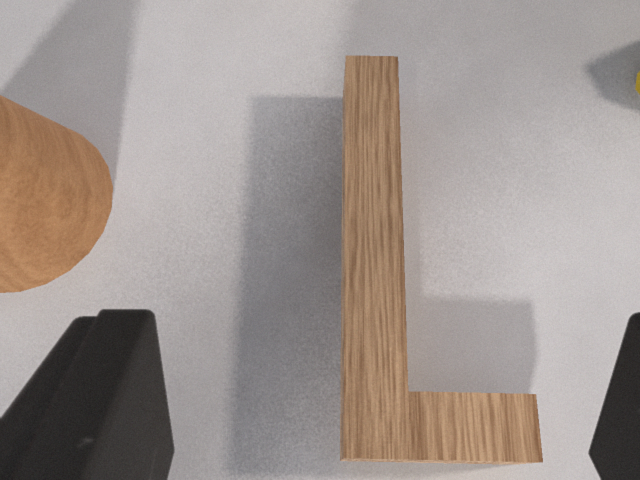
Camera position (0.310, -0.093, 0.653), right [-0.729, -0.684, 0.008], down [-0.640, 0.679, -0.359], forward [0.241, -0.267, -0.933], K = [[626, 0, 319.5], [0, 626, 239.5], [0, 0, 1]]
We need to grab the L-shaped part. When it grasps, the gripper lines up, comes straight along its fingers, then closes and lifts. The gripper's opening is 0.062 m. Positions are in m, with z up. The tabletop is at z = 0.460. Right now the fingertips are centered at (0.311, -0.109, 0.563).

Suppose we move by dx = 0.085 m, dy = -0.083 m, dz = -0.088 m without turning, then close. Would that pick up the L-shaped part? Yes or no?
Yes

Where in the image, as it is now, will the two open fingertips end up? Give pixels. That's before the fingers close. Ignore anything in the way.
(238, 66) and (421, 68)

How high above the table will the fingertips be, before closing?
0.016 m
